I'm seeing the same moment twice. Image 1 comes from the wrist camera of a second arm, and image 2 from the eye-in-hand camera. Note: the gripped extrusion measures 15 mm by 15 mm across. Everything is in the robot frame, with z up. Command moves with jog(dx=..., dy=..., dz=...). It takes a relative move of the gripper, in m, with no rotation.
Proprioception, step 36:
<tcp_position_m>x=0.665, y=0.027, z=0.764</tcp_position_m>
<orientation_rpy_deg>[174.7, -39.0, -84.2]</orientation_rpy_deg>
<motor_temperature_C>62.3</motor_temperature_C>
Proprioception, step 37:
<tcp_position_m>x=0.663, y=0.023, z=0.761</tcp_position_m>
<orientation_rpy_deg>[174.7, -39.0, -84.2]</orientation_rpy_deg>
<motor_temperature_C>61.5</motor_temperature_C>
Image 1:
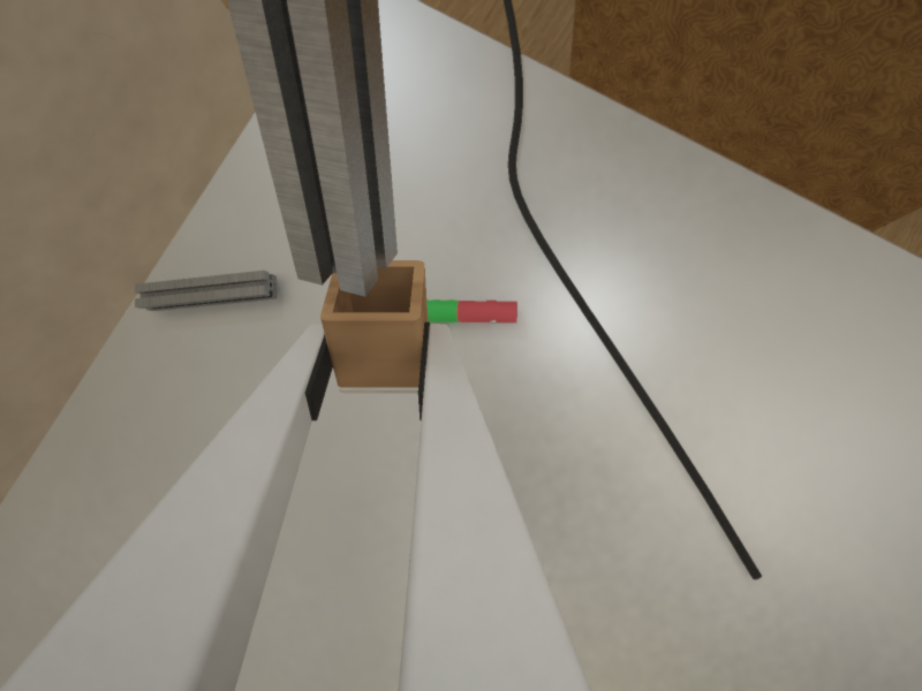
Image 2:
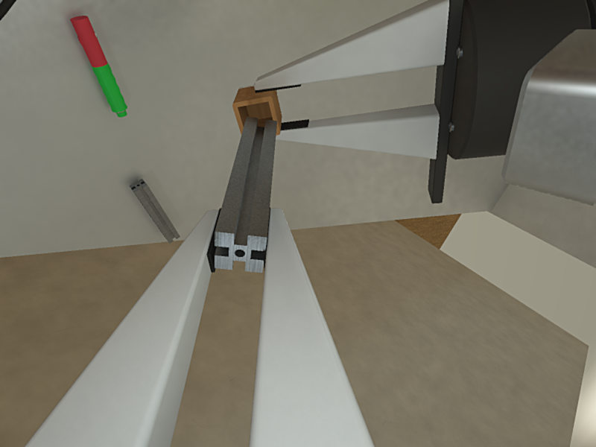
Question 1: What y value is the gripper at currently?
0.023
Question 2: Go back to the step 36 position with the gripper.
jog(dx=0.002, dy=0.004, dz=0.003)
